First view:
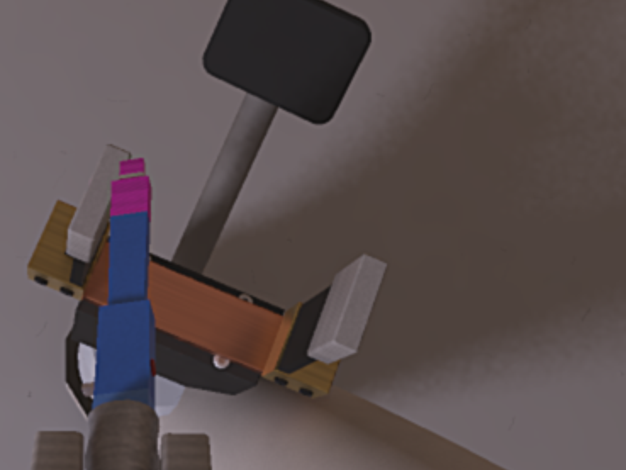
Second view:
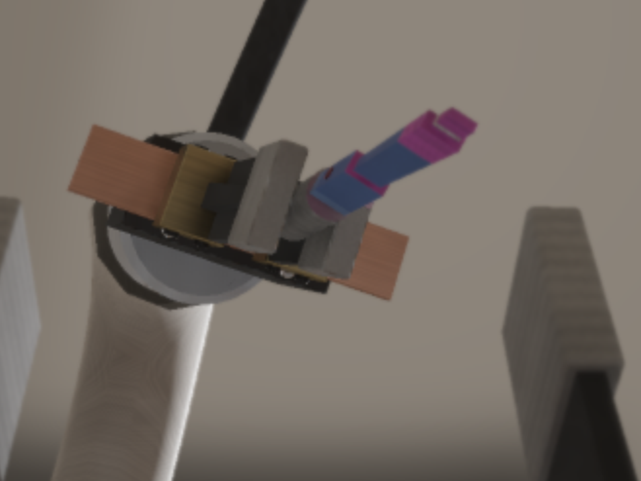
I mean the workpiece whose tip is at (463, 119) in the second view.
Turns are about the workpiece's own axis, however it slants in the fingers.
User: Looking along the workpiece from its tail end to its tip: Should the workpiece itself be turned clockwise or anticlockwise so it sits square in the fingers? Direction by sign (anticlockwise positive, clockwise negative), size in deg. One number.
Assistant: -13

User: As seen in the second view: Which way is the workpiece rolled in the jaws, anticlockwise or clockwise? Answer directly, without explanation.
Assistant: clockwise

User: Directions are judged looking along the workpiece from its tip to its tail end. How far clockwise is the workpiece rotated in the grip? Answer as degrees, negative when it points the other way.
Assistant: 13

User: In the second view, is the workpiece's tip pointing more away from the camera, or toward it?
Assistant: toward
